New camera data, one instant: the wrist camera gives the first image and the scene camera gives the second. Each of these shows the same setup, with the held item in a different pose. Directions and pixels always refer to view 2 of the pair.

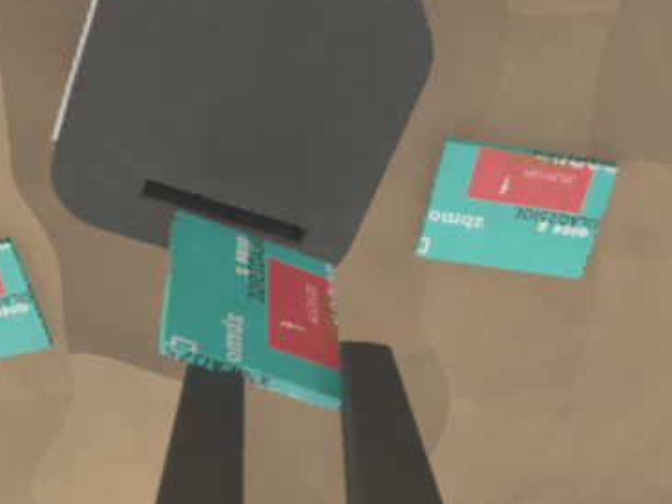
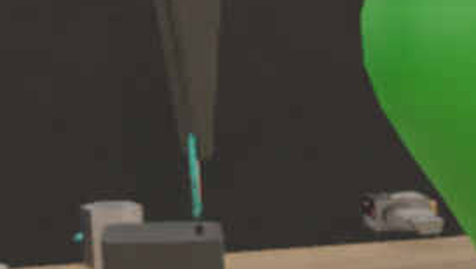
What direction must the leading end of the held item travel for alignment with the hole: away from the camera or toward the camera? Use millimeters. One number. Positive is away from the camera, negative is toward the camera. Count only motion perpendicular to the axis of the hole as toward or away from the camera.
-4
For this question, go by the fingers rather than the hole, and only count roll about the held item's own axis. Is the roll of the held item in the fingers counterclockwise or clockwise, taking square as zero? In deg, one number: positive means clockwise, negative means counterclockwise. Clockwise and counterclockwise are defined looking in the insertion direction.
18.3

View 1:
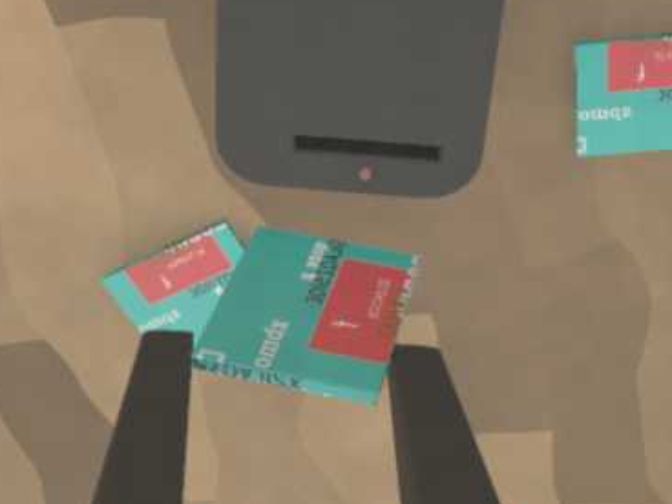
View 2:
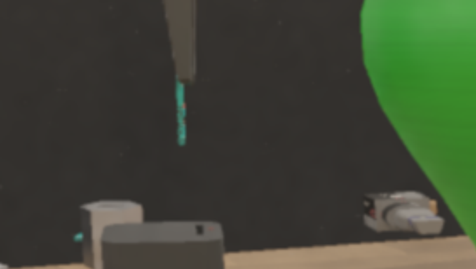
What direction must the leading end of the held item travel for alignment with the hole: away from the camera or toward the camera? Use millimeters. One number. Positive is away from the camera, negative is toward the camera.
3
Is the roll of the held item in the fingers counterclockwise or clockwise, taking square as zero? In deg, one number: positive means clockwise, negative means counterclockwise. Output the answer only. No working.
-1.9

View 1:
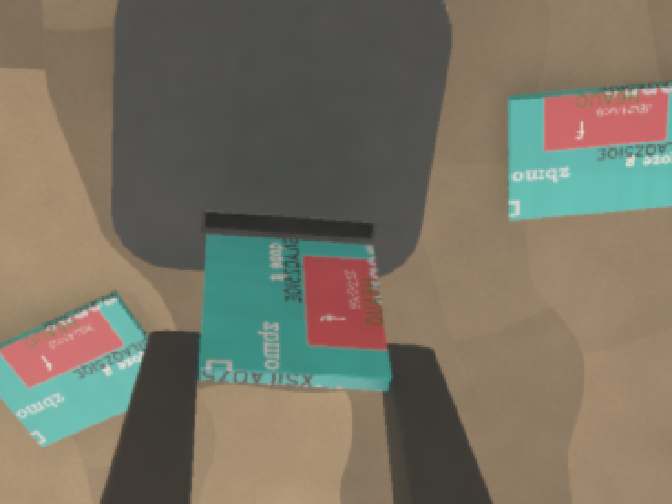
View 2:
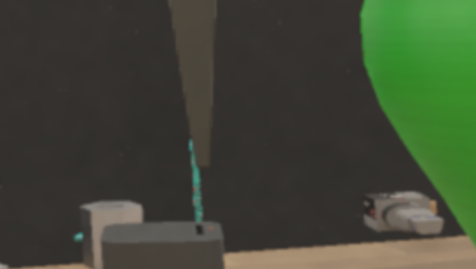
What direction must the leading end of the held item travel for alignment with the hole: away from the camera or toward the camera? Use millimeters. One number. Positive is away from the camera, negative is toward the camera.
0
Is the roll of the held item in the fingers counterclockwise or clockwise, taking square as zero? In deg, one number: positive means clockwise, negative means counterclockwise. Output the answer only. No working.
0.0

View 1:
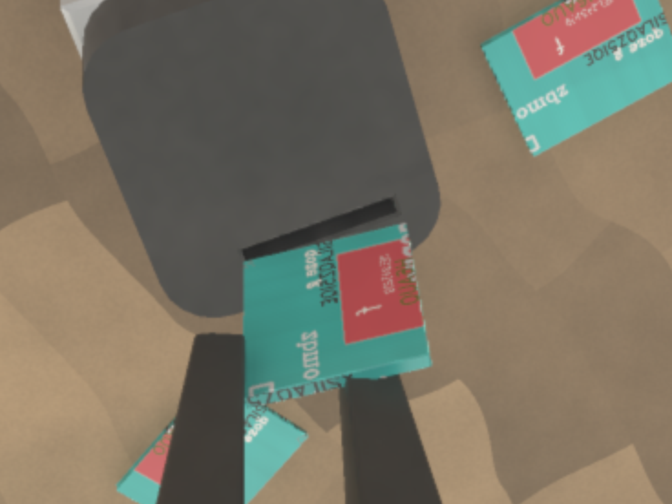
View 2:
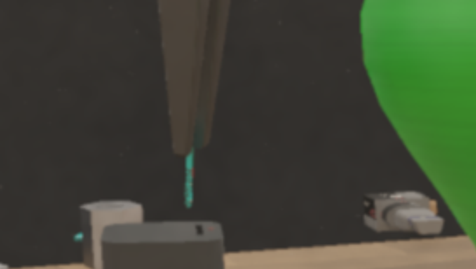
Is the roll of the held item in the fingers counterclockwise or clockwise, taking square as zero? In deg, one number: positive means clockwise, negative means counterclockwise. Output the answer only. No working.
-20.4

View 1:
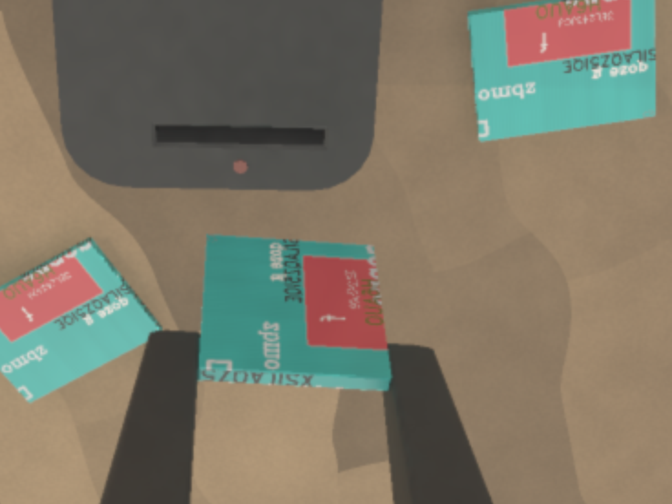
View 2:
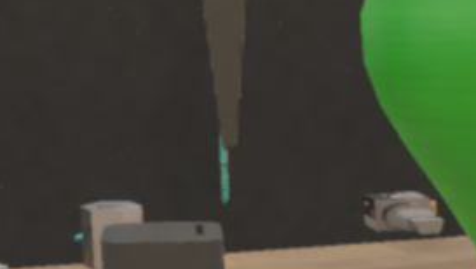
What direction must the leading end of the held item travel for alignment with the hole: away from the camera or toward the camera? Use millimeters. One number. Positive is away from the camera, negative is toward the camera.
-8
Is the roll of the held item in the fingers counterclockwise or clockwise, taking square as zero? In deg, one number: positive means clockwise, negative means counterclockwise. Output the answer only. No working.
0.0
